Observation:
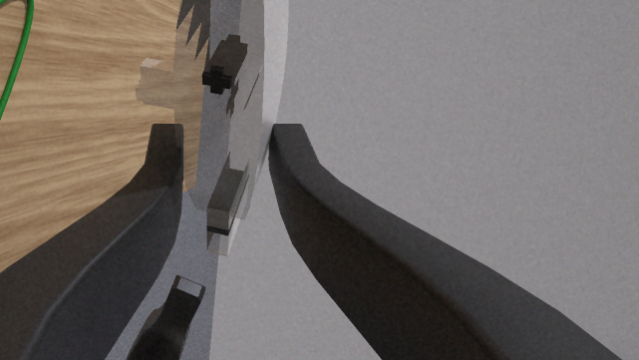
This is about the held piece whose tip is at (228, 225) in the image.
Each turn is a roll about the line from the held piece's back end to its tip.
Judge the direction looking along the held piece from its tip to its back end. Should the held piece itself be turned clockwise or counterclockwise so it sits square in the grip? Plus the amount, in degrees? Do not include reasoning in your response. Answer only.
Clockwise, 18 degrees
